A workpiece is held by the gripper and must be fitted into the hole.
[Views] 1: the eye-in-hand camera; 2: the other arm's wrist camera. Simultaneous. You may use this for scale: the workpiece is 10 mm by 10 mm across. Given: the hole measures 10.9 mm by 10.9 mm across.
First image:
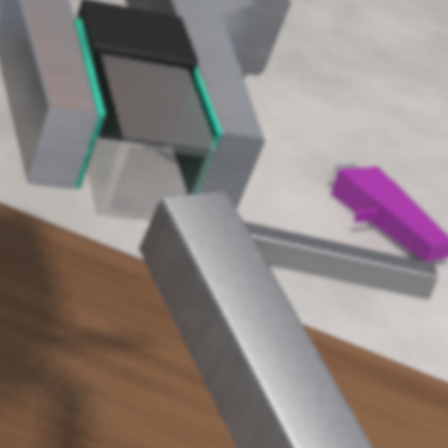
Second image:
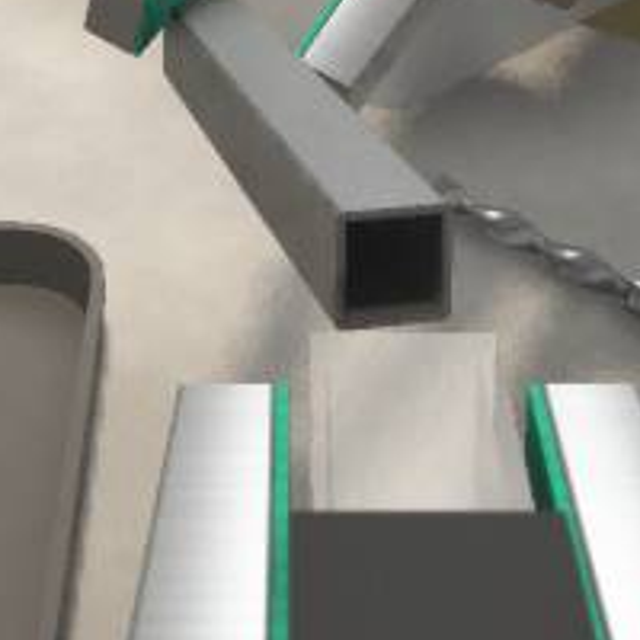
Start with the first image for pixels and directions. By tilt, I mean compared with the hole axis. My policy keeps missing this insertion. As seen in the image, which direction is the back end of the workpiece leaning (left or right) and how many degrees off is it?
Right, 9.2 degrees
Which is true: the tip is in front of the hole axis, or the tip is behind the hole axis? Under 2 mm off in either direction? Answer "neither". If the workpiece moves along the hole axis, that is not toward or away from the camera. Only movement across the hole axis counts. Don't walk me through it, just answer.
in front
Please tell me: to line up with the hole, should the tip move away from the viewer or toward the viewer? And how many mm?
3.8 mm away
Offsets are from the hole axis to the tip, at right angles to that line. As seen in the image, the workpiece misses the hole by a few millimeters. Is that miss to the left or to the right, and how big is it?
To the right, 1.9 mm
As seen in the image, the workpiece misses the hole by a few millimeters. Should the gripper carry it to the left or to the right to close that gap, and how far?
To the left, 1.9 mm
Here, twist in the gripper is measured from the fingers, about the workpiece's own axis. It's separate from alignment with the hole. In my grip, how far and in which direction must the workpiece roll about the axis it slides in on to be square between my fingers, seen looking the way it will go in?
27.4° counterclockwise
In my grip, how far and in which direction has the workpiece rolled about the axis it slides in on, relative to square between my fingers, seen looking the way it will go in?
27.4° clockwise
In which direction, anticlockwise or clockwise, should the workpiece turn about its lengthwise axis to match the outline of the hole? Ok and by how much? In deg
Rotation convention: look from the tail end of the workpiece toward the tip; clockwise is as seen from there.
1.6° clockwise
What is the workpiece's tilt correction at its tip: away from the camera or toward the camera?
The tip needs 13.9° away from the camera.
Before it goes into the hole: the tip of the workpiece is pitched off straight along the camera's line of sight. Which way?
Toward the lens
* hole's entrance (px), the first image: (156,182)
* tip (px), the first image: (183,221)
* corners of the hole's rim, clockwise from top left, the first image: (130,146), (205,156), (181,217), (108,208)
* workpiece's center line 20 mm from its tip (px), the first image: (248,344)
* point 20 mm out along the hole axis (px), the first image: (184,279)
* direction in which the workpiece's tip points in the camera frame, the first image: [-0.47, -0.69, 0.55]
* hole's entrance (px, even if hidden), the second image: (401,415)
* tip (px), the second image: (394,267)
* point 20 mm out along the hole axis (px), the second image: (386,273)
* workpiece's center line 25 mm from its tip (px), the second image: (311,167)
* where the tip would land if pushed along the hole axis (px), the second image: (405,364)
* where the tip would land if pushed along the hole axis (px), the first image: (163,158)
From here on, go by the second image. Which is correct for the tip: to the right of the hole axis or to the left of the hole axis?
right
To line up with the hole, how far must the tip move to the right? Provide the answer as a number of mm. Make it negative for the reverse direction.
-0.7
